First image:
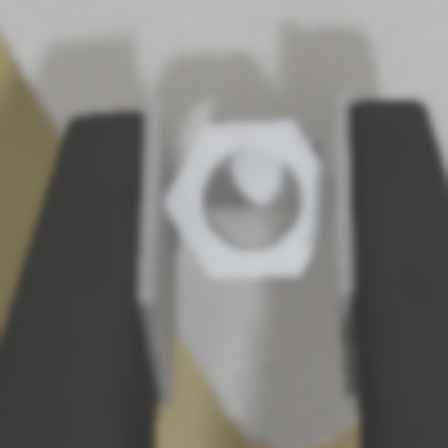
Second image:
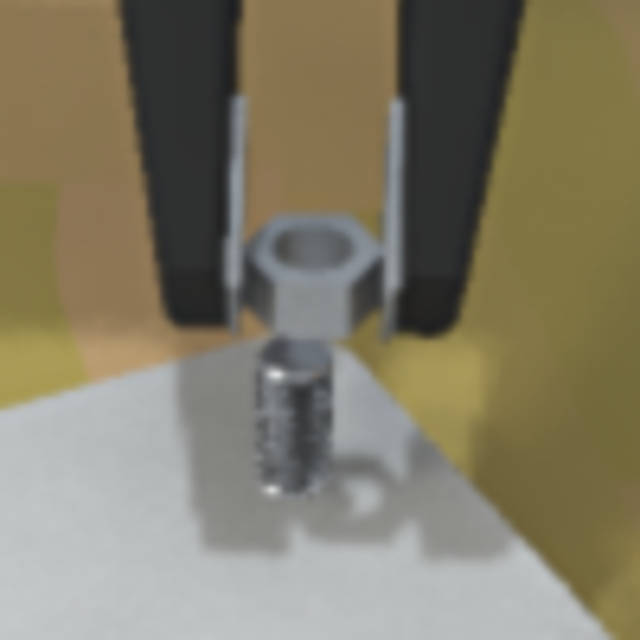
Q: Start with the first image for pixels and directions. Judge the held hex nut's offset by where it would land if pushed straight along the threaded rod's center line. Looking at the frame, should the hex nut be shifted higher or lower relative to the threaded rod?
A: Higher
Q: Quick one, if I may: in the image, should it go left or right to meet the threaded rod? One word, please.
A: right
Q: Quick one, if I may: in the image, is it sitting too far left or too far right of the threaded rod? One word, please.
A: left
